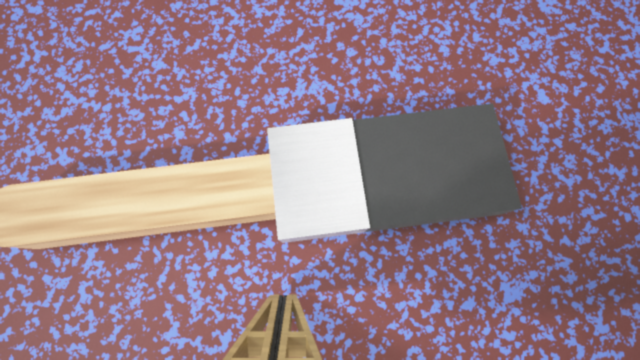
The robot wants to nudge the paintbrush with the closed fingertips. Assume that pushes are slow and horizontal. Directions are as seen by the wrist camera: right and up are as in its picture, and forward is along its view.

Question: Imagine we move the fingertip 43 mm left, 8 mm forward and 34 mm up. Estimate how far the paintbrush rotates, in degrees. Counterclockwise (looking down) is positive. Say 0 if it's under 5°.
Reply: -11
